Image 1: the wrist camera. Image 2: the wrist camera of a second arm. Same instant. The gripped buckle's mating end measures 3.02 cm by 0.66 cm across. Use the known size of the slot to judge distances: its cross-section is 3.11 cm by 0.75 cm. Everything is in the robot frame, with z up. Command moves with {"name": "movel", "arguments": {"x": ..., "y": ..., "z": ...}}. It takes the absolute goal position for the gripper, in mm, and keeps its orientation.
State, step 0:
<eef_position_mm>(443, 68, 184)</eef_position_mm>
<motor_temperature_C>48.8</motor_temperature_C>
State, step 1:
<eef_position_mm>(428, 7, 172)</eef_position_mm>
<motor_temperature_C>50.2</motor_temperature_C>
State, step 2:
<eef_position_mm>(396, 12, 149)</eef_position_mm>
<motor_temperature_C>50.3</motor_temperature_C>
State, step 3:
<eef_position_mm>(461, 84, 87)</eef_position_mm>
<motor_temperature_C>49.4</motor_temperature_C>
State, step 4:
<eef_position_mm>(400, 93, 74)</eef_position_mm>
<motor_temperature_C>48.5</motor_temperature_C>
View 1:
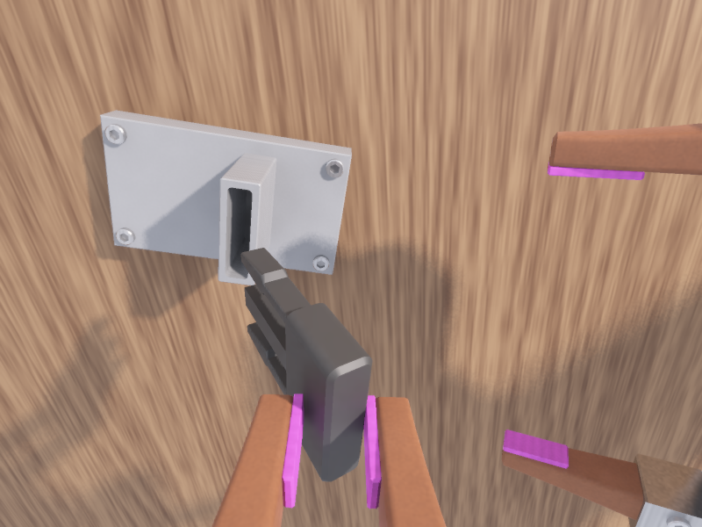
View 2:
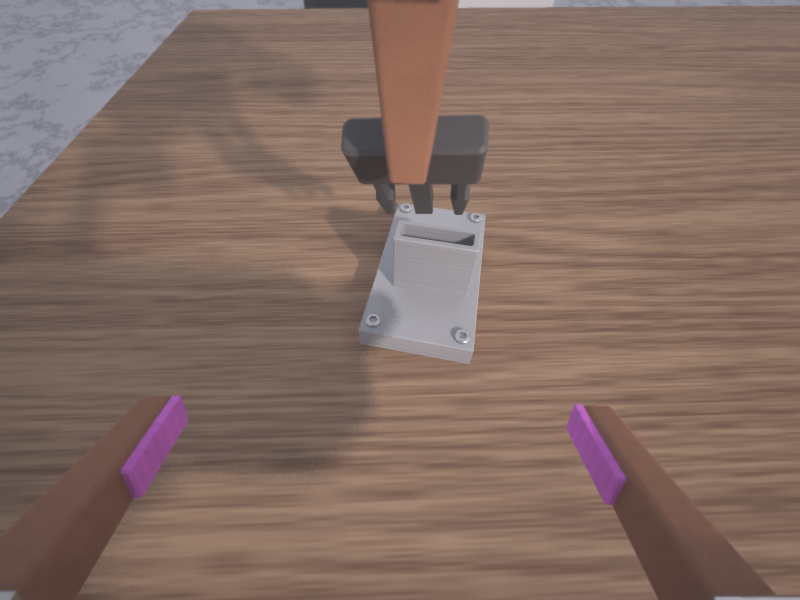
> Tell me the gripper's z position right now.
74
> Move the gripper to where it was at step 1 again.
{"name": "movel", "arguments": {"x": 428, "y": 7, "z": 172}}
